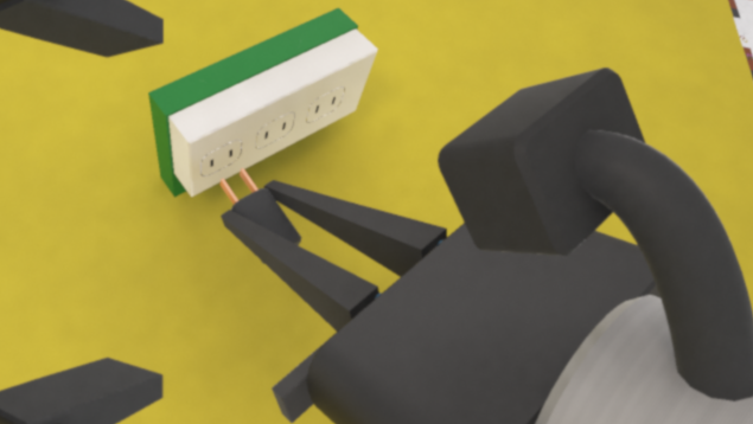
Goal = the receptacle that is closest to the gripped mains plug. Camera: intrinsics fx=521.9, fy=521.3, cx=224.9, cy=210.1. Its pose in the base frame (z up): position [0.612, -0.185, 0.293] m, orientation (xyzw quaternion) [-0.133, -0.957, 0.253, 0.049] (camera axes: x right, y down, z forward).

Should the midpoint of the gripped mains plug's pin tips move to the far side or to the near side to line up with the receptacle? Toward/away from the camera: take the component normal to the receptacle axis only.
Far side
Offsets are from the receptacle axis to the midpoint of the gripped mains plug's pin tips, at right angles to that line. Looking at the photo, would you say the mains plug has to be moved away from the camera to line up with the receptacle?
Yes
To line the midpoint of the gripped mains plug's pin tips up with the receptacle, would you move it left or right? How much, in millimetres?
Right, 1.8 mm
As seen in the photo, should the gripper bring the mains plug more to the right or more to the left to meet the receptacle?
It should bring it more to the right.
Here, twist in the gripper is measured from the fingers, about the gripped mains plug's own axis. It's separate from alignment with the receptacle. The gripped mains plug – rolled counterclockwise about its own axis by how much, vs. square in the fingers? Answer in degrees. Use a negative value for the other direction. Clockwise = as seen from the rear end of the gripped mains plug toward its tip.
1
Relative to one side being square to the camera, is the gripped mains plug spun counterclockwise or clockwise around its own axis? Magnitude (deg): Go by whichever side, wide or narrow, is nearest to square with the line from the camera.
Clockwise, 20°
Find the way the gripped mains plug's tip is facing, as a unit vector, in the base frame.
[0.28, -0.95, 0.13]
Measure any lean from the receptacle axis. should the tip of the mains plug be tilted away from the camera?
yes
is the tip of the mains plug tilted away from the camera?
no
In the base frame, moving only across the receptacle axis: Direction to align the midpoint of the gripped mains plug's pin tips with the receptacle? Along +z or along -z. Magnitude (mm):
-z, 3.7 mm
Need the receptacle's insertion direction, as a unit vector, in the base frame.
[0.29, -0.96, 0.00]
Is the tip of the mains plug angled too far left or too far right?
Too far right
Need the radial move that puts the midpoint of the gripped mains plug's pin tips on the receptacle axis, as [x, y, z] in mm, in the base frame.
[-3.2, -1.0, -3.7]
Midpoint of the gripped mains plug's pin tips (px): (231, 175)
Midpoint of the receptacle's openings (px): (221, 158)
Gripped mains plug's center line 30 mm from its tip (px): (261, 220)
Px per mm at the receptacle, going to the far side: 0.9
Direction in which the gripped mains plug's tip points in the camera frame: [-0.53, -0.80, 0.29]
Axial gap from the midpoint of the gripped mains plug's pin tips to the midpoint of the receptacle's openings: 14.9 mm
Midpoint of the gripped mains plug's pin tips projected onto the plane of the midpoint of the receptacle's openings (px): (216, 157)
